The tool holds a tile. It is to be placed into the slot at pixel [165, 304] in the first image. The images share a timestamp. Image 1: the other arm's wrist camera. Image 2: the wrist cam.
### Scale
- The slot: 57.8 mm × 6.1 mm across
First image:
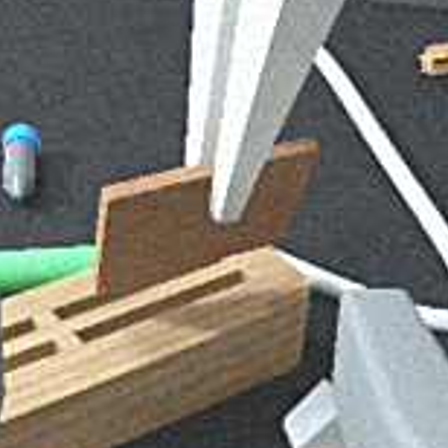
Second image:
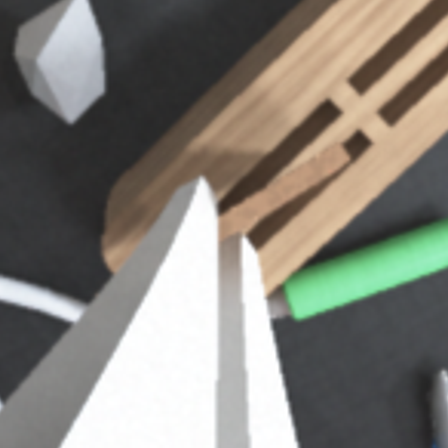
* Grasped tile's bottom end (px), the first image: (188, 261)
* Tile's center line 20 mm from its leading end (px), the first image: (198, 223)
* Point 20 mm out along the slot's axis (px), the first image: (168, 245)
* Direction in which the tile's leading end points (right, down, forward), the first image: [-0.08, 0.44, 0.89]
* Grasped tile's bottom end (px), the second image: (237, 223)
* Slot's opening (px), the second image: (253, 182)
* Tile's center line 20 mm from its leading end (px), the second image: (231, 224)
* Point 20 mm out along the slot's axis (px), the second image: (262, 215)
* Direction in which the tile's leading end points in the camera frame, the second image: [0.01, 0.05, 1.00]
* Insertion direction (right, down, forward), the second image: [-0.14, -0.37, 0.92]
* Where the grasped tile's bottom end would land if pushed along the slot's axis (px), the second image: (233, 203)
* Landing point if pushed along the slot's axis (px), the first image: (186, 295)
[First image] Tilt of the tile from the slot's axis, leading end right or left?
Left
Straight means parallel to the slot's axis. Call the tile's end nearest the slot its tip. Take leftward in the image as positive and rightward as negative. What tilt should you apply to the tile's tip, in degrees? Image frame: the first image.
-5.3°
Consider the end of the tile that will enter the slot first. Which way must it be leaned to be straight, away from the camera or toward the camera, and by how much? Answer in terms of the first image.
Toward the camera, 25.2°
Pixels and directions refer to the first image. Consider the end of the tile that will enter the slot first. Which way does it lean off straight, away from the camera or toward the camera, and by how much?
Away from the camera, 25.2°
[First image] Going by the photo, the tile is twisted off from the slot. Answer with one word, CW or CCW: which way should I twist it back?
CCW
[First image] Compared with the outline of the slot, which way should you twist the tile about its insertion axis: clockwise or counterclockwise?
Twist it counterclockwise.
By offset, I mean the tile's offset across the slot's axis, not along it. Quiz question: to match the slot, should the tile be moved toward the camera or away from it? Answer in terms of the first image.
Toward it
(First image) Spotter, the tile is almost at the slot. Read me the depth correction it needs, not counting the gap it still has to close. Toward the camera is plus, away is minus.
+4.8 mm
